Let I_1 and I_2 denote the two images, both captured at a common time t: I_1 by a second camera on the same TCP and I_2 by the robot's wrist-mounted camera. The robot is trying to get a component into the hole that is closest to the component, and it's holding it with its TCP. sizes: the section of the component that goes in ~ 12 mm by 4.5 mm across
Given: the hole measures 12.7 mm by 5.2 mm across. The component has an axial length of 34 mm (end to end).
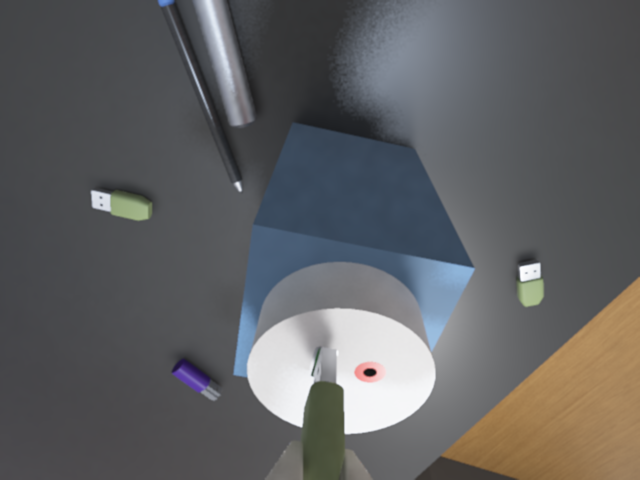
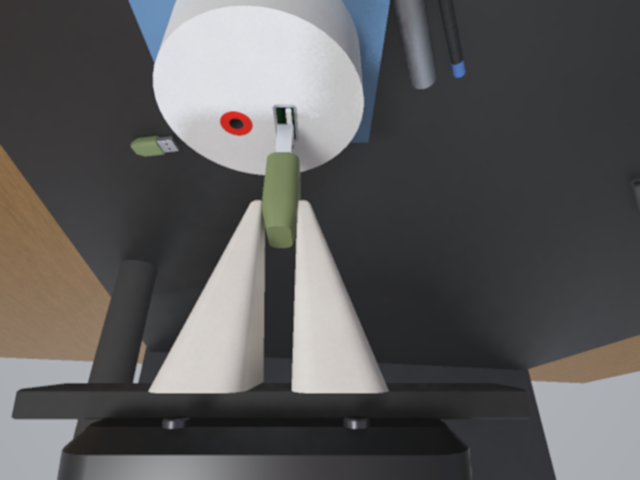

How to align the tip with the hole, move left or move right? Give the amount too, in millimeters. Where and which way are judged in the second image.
0 mm
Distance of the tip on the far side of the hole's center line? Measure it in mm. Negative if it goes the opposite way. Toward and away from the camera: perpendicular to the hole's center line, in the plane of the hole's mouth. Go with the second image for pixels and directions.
+4
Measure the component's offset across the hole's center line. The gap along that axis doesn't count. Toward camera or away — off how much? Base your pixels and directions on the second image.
4 mm away from the camera.
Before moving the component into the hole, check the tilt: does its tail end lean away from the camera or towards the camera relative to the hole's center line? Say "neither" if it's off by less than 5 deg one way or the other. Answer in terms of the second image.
neither
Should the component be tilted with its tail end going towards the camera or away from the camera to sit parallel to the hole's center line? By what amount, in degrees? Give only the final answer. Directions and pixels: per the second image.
away, 1.3 deg
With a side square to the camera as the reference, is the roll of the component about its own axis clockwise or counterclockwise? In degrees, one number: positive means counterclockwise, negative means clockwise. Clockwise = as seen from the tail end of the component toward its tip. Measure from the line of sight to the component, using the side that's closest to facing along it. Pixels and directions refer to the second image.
+7.2
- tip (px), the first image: (325, 361)
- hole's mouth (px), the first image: (322, 364)
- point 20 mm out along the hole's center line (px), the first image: (319, 427)
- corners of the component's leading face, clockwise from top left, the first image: (321, 346), (337, 348), (328, 375), (313, 373)
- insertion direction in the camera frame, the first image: [0.05, -0.53, 0.85]
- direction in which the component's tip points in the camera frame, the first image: [0.05, -0.55, 0.84]
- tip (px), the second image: (286, 139)
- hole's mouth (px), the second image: (286, 123)
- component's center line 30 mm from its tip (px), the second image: (280, 223)
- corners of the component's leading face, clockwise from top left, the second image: (277, 123), (293, 123), (295, 153), (280, 153)
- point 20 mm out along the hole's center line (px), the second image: (282, 177)
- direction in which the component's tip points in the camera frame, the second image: [0.01, -0.86, 0.52]
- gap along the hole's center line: 2 mm
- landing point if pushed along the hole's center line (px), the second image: (287, 133)
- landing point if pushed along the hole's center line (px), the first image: (325, 355)
